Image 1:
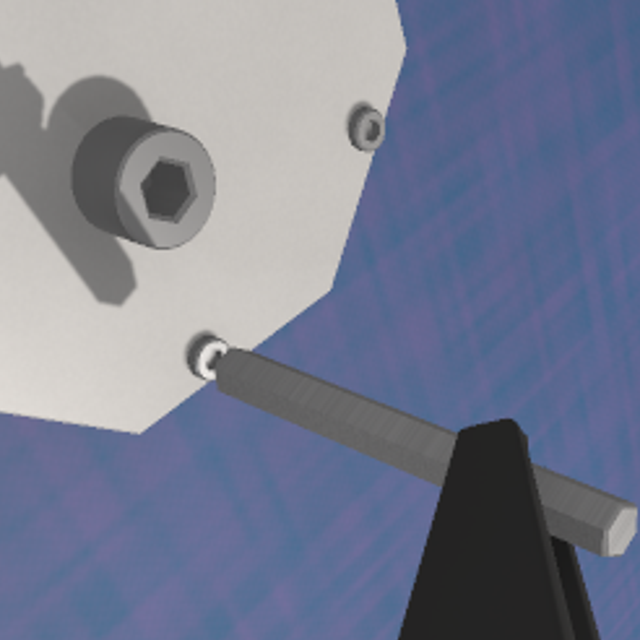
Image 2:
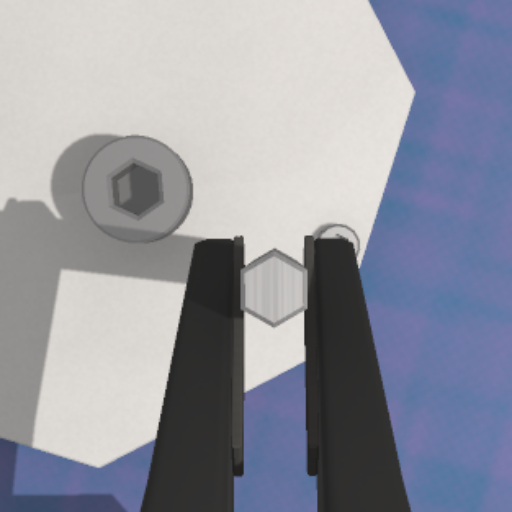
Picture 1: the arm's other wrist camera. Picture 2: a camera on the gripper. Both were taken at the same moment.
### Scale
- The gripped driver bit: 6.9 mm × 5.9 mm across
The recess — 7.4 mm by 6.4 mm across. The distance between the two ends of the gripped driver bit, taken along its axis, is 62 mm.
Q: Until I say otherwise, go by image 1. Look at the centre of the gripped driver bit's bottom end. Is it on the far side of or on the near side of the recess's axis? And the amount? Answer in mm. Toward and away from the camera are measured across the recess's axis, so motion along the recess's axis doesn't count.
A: 12.6 mm to the far side
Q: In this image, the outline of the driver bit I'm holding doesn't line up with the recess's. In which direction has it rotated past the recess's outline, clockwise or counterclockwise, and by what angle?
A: Clockwise, 5°.
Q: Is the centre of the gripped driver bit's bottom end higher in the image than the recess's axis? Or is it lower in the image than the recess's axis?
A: lower
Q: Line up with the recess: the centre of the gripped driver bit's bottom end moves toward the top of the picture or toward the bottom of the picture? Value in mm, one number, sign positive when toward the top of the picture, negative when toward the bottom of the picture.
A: +18.5
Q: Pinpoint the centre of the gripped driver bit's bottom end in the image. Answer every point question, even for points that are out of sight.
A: x=231, y=369
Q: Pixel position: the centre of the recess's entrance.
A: x=169, y=190
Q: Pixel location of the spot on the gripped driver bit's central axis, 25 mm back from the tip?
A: x=369, y=426
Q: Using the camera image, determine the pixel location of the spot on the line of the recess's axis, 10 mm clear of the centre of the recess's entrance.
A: x=222, y=207
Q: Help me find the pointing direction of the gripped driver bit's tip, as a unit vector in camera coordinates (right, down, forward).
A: [-0.79, -0.32, 0.52]
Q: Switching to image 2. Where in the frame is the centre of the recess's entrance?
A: x=135, y=189
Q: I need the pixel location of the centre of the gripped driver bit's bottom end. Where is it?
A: x=274, y=273
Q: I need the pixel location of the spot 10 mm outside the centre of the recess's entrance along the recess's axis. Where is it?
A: x=127, y=186
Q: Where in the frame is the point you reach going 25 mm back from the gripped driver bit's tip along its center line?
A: x=274, y=278
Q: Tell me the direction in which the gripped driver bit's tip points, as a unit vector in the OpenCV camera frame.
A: [-0.03, -0.03, 1.00]
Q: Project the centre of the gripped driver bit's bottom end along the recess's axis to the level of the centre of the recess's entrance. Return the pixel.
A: x=275, y=272
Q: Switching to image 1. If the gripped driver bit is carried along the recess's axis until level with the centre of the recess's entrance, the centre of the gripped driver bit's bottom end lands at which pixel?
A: x=197, y=355
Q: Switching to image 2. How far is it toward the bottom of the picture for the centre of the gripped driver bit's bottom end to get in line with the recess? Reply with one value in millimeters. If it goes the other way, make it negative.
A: -11.5
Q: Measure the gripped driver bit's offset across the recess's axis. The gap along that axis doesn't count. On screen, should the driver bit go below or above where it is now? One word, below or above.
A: above
